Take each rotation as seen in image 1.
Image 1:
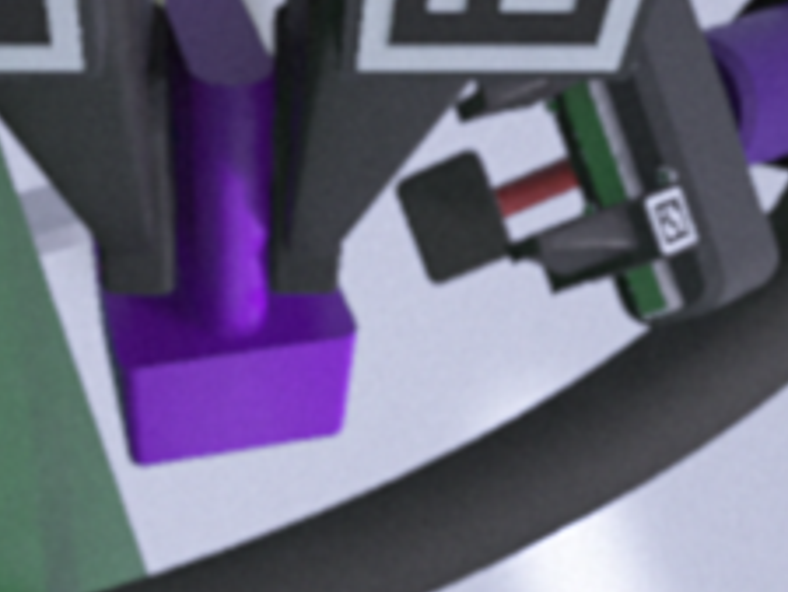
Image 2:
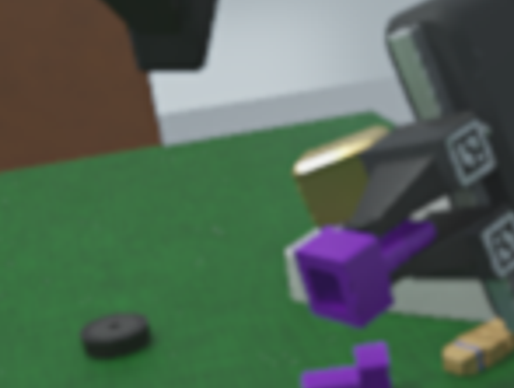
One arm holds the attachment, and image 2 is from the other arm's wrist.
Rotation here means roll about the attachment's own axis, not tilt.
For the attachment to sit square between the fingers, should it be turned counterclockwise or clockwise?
Clockwise
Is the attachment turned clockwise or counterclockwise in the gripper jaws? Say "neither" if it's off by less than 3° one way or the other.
Counterclockwise
